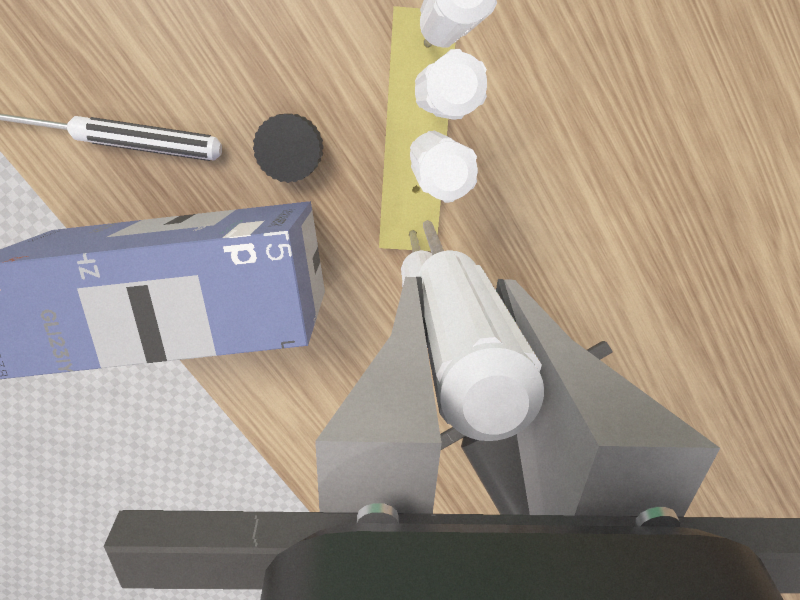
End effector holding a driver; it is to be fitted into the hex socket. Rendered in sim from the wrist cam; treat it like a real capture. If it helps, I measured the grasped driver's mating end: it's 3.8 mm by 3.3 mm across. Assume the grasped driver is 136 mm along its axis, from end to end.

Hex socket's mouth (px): (416,189)
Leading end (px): (427,224)
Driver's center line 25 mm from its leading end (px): (433,239)
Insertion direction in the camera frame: [-0.03, -0.32, 0.95]
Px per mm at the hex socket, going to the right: 2.0
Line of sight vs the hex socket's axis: 8 degrees

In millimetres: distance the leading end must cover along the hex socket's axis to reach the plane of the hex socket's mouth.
Hard to tell when looking along the axis: roughly 68 to 99 mm. A side view would settle it.
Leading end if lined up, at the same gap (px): (427,218)
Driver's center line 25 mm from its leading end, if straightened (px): (433,239)
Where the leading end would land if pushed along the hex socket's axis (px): (415,194)

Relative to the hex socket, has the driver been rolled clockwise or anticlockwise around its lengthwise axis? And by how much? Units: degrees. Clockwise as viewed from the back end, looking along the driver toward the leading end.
Hard to tell from this view: probably between 7 degrees clockwise and 24 degrees anticlockwise. I'd look again from closer, or from another side.

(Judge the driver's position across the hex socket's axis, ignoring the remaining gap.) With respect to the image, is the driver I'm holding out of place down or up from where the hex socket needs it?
down

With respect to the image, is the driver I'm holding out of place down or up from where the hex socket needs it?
down

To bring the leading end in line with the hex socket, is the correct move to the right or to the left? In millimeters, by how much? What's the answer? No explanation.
Right, 0.1 mm
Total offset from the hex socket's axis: 2.2 mm
